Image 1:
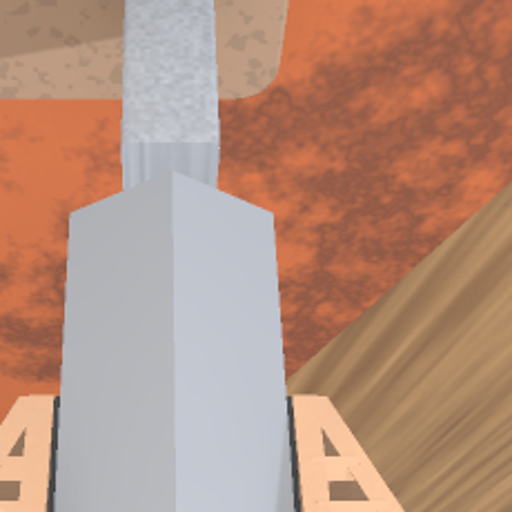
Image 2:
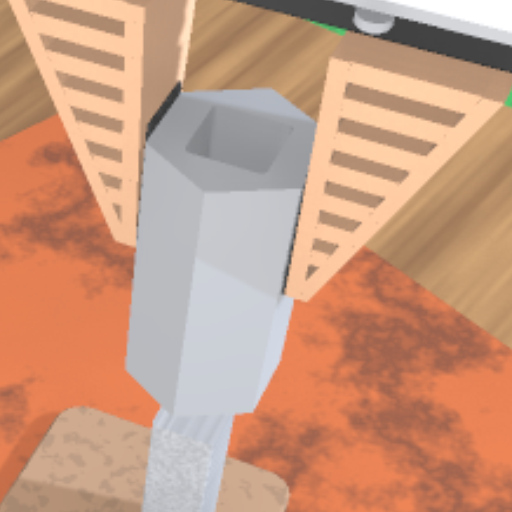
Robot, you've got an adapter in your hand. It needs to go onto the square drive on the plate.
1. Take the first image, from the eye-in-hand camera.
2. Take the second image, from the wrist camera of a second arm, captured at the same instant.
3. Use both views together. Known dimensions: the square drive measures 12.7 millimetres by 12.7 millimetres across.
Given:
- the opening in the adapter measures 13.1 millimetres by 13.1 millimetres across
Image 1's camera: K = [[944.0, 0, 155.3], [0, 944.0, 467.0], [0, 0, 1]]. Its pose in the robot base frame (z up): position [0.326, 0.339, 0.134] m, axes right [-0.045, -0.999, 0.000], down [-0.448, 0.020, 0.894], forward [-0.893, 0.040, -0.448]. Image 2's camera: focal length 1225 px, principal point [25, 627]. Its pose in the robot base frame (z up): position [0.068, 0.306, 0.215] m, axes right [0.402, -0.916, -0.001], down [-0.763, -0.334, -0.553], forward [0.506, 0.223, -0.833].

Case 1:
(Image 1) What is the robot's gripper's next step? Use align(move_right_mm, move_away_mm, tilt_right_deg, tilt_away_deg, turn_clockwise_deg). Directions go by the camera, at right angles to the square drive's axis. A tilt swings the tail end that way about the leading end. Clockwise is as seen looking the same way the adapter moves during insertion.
align(0.0, 0.0, 0, 0, 0)
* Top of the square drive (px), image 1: [170, 178]
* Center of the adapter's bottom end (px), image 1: [170, 249]
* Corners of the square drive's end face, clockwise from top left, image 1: [120, 142], [220, 142], [214, 211], [123, 211]
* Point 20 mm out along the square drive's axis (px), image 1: [171, 300]
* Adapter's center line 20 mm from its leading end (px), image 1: [171, 382]
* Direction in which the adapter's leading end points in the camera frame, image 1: [0.00, -0.89, 0.45]
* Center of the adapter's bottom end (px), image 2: [202, 366]
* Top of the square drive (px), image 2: [194, 412]
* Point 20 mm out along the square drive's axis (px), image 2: [207, 333]
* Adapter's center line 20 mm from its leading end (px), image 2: [216, 279]
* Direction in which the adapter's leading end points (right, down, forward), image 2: [0.00, 0.55, 0.83]
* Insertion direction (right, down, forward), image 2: [0.00, 0.55, 0.83]
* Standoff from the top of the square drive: 12 mm
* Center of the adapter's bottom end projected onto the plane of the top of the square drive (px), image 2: [194, 412]
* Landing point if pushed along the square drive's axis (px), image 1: [170, 178]
